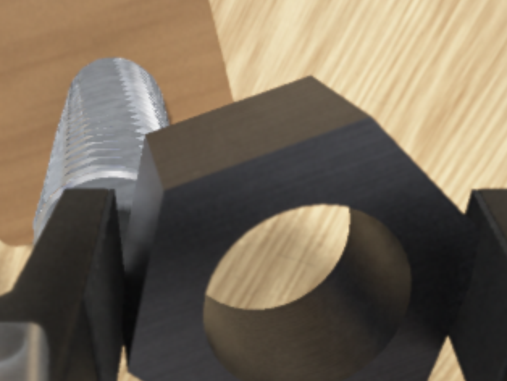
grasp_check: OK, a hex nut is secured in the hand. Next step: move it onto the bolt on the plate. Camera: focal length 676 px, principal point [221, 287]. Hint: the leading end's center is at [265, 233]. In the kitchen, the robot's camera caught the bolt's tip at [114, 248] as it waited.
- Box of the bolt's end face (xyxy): [37, 177, 188, 312]
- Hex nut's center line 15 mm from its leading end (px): [296, 283]
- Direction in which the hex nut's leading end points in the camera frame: [-0.19, -0.48, 0.86]
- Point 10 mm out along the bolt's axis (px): [114, 281]
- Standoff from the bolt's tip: 4.4 mm
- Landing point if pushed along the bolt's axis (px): [259, 220]
